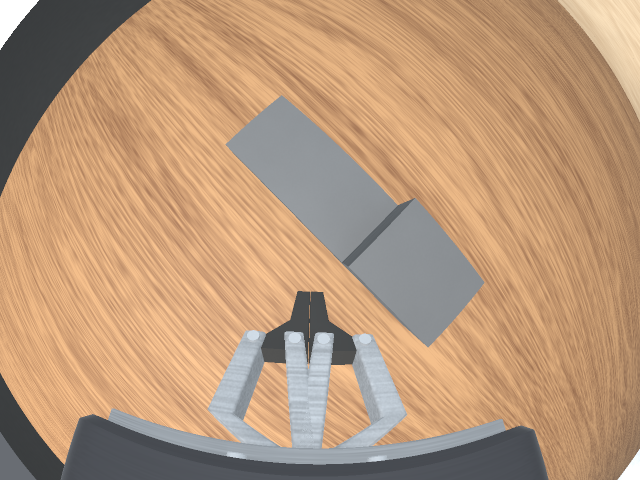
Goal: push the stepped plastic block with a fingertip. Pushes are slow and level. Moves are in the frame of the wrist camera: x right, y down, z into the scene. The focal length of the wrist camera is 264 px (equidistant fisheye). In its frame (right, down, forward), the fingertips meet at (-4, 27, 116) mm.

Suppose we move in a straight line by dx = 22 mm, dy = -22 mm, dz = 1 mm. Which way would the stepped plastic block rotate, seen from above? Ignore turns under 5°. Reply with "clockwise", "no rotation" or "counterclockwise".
no rotation

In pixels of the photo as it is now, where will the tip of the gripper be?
(360, 250)

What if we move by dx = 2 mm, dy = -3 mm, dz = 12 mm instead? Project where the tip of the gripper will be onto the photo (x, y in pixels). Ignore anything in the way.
(315, 288)
